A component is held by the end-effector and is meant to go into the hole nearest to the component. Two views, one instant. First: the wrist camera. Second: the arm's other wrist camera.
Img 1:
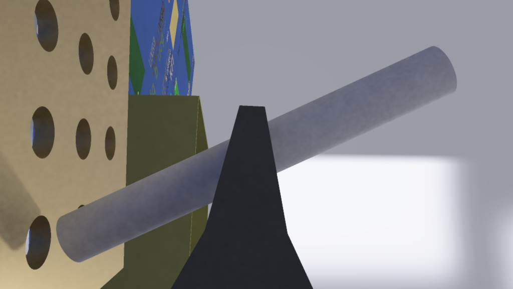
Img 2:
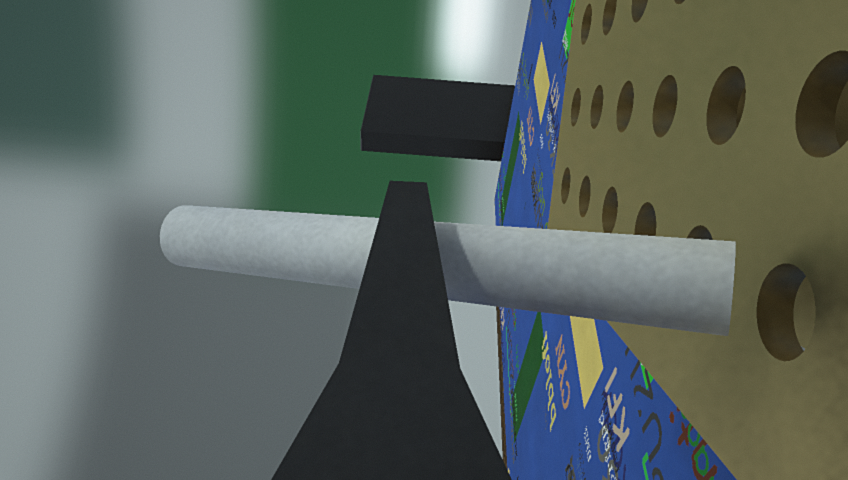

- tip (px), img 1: (72, 238)
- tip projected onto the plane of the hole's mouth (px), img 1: (43, 238)
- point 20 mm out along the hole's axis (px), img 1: (150, 242)

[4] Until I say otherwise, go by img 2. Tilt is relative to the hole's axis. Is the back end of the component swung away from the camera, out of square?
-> Yes

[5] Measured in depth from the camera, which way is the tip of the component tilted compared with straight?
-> Toward the camera
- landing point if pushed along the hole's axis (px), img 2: (785, 293)
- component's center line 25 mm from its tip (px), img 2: (490, 265)

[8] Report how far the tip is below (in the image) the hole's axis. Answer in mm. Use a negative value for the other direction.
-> -1.9

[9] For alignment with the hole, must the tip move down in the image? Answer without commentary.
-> yes
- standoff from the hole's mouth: 5.3 mm
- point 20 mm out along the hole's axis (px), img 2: (579, 295)
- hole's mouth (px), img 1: (39, 242)
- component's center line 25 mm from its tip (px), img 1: (194, 182)
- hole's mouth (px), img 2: (783, 311)
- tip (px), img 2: (731, 288)
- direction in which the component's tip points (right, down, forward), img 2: [0.89, 0.07, -0.45]

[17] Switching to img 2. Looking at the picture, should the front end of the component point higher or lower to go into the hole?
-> higher

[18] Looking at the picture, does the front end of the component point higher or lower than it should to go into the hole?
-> lower

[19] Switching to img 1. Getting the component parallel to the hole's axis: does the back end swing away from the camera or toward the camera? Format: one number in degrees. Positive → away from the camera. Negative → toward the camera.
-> 10.4

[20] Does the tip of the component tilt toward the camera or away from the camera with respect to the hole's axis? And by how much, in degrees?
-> 10.4° away
